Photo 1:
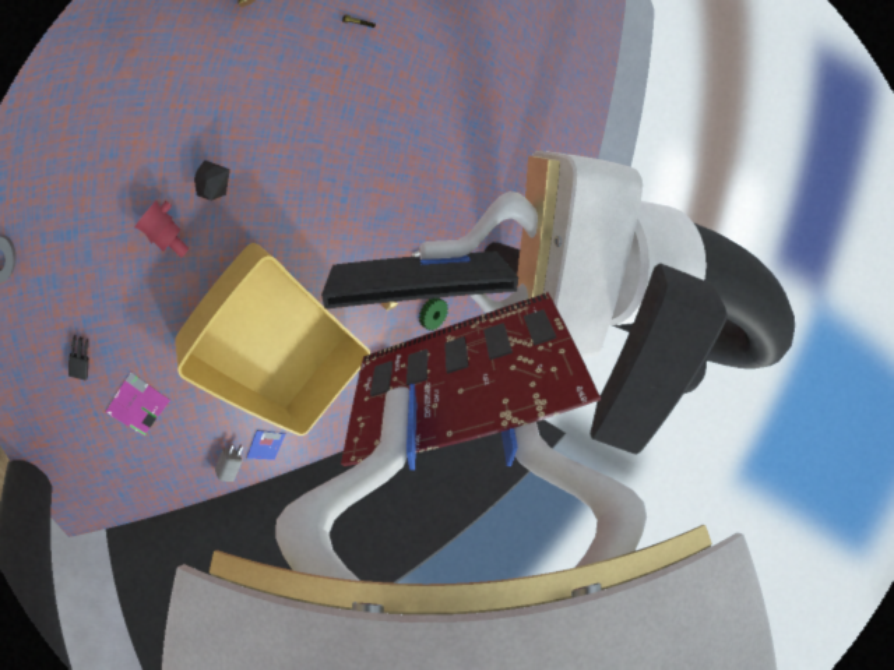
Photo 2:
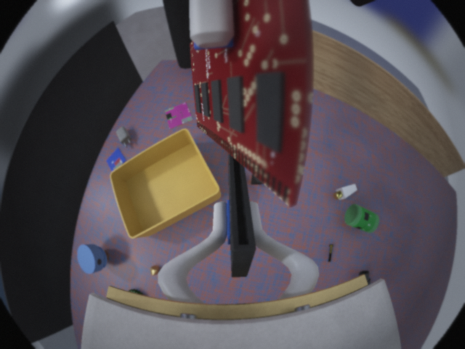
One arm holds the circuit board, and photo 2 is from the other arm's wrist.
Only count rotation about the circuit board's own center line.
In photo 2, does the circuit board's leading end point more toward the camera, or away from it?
Away
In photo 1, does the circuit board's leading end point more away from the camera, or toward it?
Away
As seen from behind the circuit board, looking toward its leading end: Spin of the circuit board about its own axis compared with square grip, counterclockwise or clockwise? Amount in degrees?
Counterclockwise, 22.9°
